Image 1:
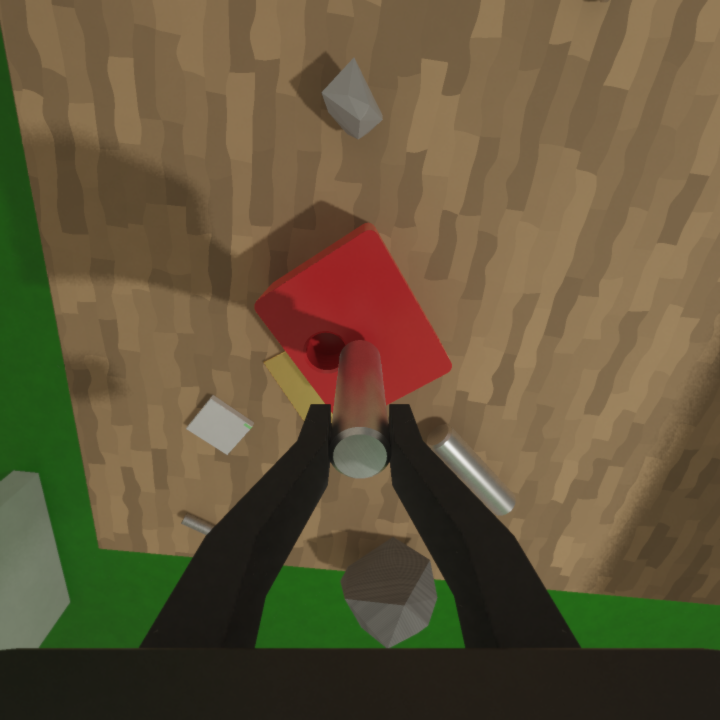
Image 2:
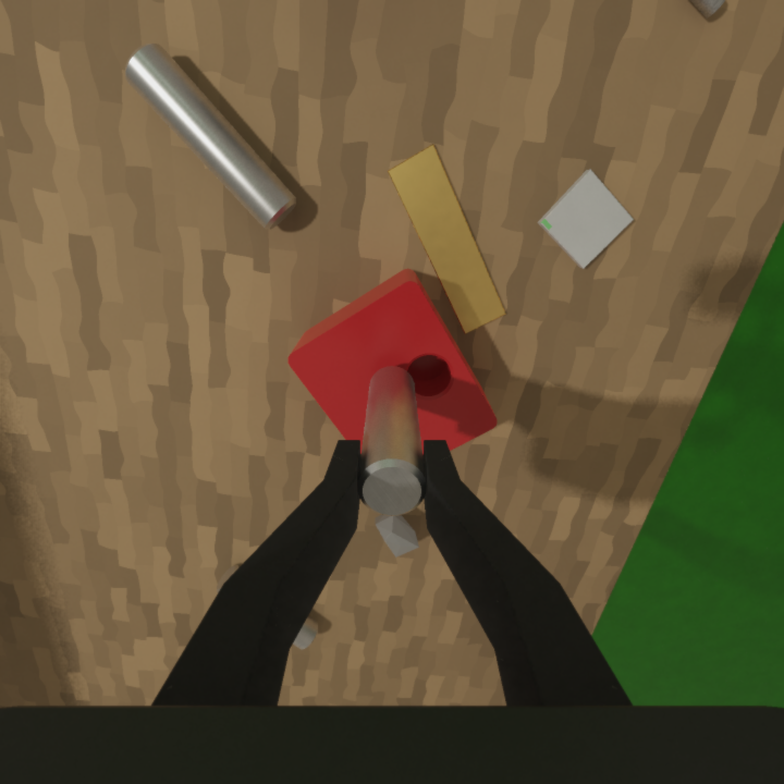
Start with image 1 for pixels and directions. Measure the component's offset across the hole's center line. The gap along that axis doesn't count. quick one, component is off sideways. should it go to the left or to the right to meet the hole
to the left
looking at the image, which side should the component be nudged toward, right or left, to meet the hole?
left
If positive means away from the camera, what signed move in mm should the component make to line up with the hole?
+3.3 mm
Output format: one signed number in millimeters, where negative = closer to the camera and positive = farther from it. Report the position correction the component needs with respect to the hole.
3.3
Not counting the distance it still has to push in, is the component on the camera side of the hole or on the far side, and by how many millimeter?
On the camera side, 3.3 mm.
